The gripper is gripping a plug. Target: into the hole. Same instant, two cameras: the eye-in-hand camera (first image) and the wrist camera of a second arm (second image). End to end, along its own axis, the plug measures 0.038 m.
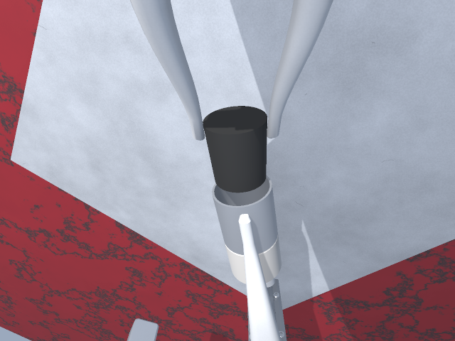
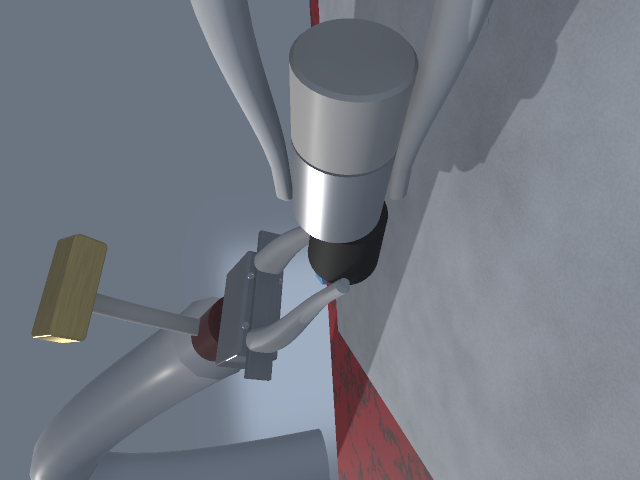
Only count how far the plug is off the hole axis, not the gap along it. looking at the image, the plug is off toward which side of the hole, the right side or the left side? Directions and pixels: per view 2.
the right side
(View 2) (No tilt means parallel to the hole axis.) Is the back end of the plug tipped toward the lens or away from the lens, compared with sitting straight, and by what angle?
Away from the lens, 4°
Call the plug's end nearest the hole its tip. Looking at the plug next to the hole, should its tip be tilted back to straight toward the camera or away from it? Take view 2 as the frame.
Its tip should be tilted back away from the camera.
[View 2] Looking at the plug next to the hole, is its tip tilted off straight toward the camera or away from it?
Its tip is tilted off toward the camera.
